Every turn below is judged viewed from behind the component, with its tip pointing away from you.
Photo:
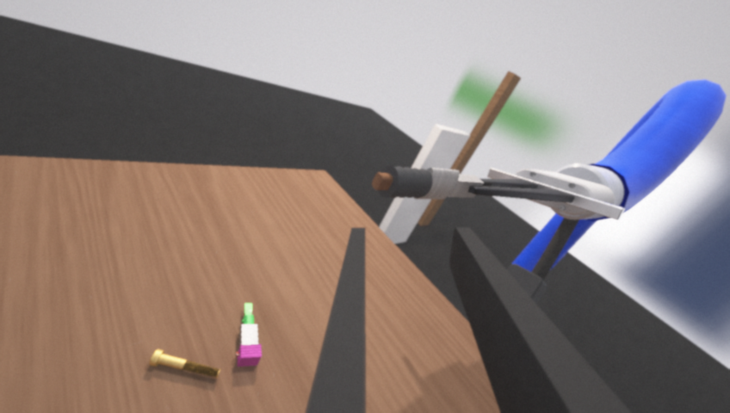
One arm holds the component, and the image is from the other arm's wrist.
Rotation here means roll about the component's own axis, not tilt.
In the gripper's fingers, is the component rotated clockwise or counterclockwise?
Counterclockwise
